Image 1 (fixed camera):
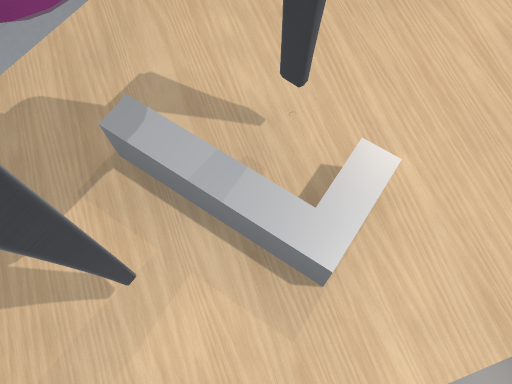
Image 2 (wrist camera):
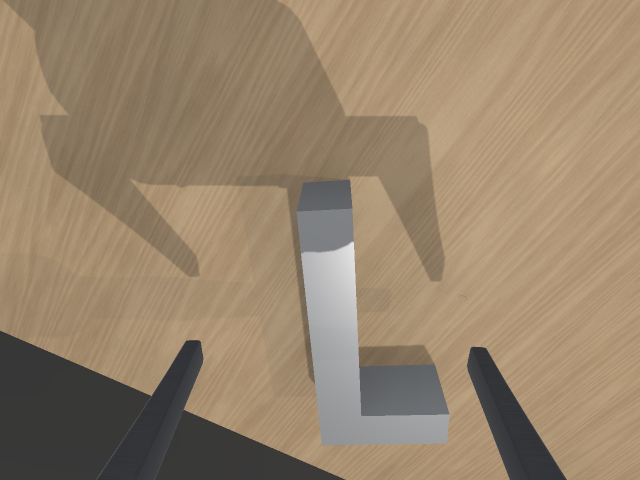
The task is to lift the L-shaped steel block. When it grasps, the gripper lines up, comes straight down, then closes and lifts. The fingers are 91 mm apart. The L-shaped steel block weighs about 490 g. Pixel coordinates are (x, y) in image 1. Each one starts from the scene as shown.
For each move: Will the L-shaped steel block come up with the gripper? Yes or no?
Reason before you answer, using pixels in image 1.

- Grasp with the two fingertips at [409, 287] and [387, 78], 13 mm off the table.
Way in: clear.
The fingers overlap it by 14 mm from their tips.
They meet a corner or a slope.
That's too steep for friction to hold.
Answer: No

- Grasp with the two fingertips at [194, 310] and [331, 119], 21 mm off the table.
Way in: clear.
The fingers overlap it by 6 mm from their tips.
Width at the pads: 16 mm
Once gripped, the pads press on it head-on.
Weight: about 490 g
Center of mass: [255, 191], 11 mm horizontally from the middle of where it's gripped
The pads can hold that.
Answer: Yes

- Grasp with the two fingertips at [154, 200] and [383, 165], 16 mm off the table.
Way in: a finger hits the L-shaped steel block at [394, 163].
Answer: No

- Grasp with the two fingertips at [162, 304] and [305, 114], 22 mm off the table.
Way in: clear.
The fingers overlap it by 5 mm from their tips.
Width at the pads: 16 mm
Once gripped, the pads press on it head-on.
Weight: about 490 g
Center of mass: [255, 191], 6 mm horizontally from the middle of where it's gripped
The pads can hold that.
Answer: Yes

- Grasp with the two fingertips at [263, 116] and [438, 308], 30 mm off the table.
Way in: clear.
Between the pads: nothing. They close 3 mm short of it.
Answer: No

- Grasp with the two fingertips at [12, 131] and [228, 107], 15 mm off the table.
Way in: clear.
The fingers overlap it by 12 mm from their tips.
They meet a corner or a slope.
That's too steep for friction to hold.
Answer: No

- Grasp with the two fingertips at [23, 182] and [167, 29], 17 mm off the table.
Way in: clear.
Between the pads: nothing. They close 8 mm to the side of it.
Answer: No
